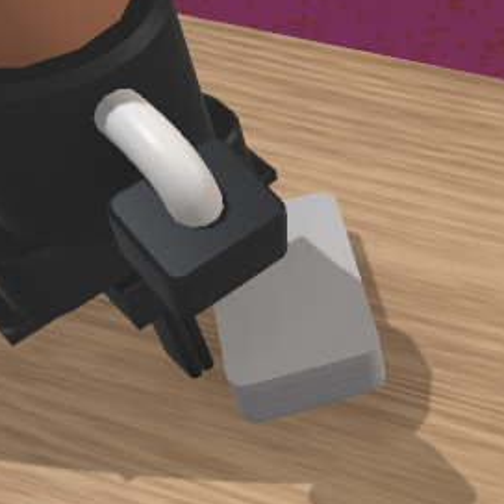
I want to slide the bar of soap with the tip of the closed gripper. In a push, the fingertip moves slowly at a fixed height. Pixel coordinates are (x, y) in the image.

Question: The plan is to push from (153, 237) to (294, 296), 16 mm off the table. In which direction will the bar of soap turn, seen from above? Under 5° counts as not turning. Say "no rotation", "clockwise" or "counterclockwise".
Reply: clockwise
